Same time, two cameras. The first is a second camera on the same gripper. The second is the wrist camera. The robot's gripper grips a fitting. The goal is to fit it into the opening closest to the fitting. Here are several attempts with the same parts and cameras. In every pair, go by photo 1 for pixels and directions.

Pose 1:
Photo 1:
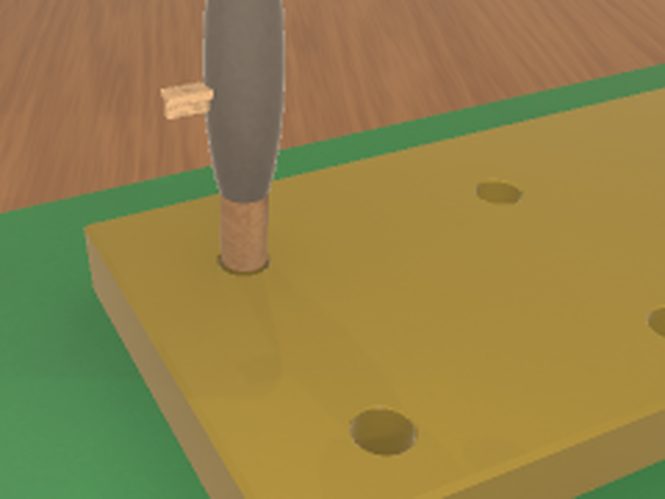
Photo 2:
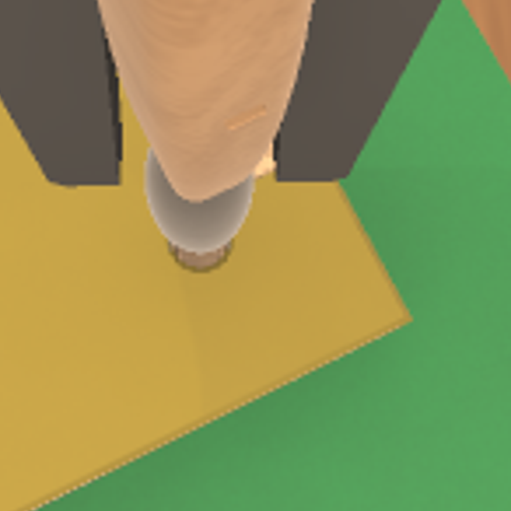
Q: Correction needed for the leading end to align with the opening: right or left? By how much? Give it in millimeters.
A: 0 mm
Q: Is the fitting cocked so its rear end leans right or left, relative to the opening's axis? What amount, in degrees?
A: 0 degrees
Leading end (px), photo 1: (244, 258)
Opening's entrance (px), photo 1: (244, 259)
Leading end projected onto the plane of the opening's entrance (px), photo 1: (244, 259)

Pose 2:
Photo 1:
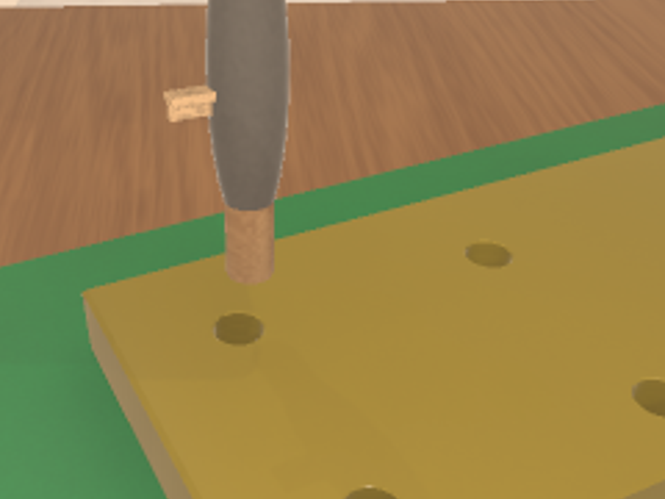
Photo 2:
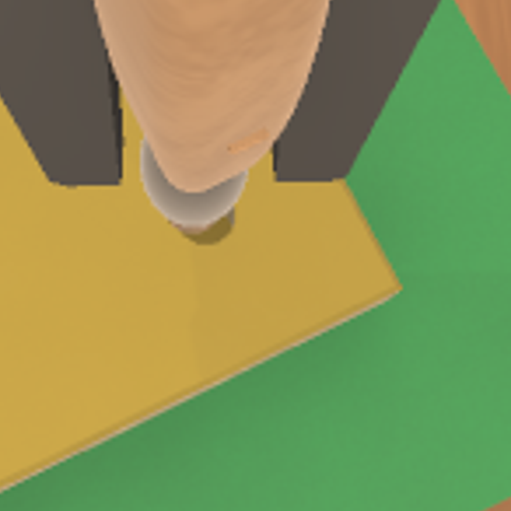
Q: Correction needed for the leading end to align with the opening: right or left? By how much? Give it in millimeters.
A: 1 mm left
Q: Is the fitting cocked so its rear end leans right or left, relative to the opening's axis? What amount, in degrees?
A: 1 degree left
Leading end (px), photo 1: (250, 272)
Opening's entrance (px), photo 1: (238, 327)
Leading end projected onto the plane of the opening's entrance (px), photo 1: (249, 323)
